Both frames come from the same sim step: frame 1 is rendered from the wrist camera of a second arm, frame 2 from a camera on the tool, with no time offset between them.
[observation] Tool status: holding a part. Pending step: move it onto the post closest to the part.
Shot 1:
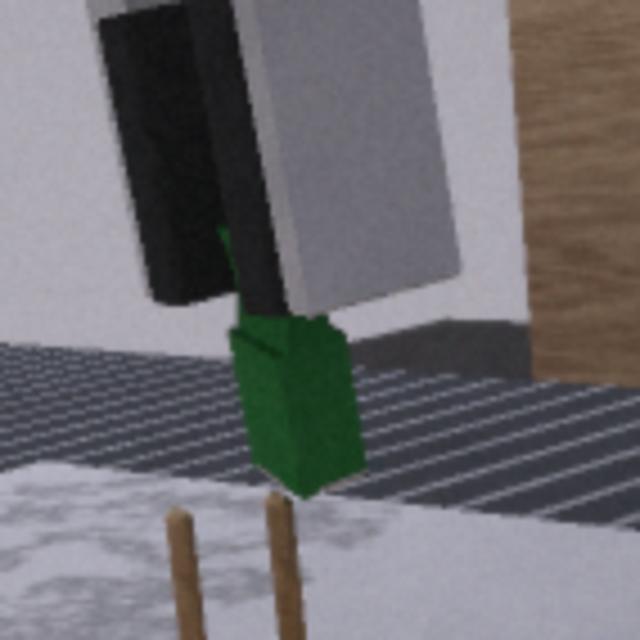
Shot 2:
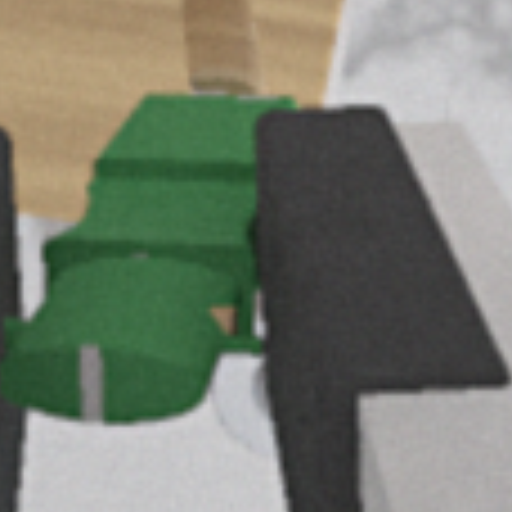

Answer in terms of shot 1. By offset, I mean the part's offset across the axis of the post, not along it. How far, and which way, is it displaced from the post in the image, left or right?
4.4 mm right

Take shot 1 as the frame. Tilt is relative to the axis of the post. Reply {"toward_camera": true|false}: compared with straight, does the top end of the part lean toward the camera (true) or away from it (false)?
{"toward_camera": true}

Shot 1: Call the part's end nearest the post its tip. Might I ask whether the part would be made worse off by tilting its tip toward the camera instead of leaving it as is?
No

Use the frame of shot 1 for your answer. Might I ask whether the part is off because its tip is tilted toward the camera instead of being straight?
No

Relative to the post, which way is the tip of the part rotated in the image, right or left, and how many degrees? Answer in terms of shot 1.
Right, 4 degrees

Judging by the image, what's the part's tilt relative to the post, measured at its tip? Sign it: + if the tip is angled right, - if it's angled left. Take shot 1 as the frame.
4°

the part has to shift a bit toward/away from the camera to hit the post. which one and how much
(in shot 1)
toward, 1.1 mm

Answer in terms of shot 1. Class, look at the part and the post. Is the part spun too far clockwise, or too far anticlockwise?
anticlockwise

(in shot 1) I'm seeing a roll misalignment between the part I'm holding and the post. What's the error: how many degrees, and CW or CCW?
12° CCW
